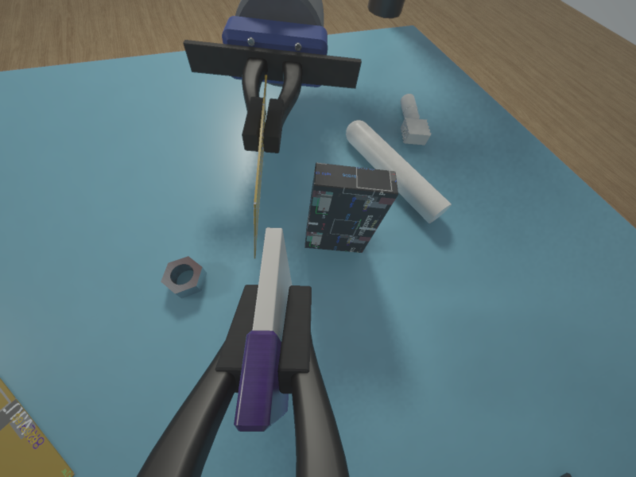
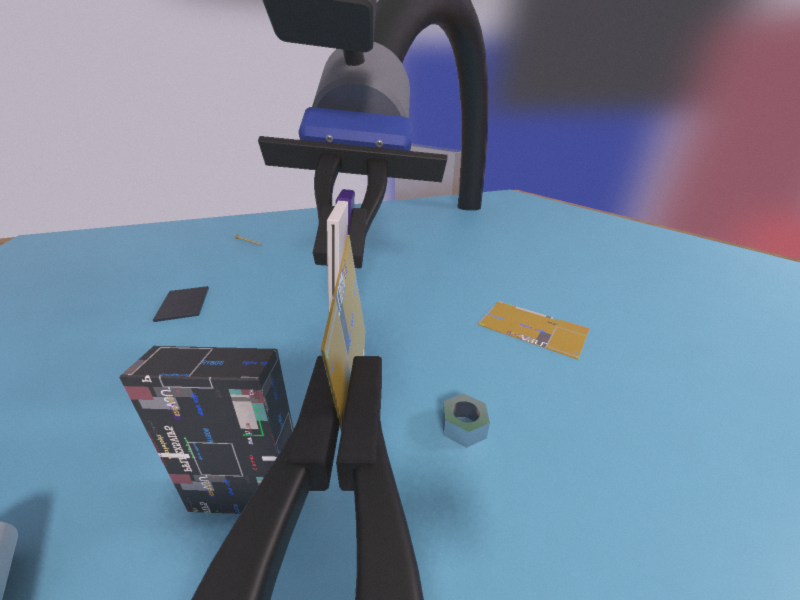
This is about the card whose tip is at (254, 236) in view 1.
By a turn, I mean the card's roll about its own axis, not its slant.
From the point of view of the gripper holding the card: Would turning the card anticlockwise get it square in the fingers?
No
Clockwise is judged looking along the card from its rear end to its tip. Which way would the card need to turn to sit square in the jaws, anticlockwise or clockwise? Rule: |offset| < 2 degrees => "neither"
Clockwise
